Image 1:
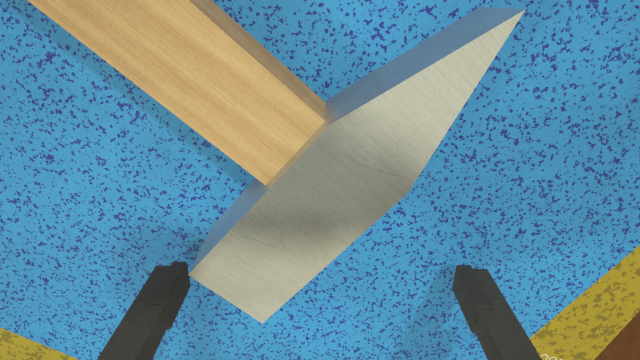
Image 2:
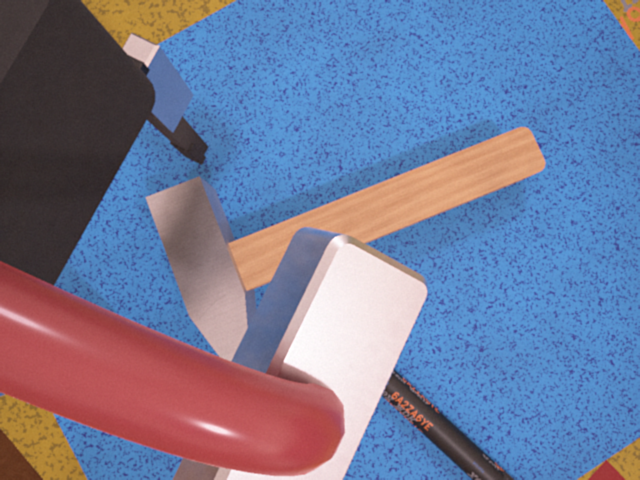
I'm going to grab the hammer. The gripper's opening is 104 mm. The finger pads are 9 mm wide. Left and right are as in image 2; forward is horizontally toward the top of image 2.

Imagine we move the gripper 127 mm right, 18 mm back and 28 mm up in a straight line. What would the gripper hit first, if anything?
The hammer
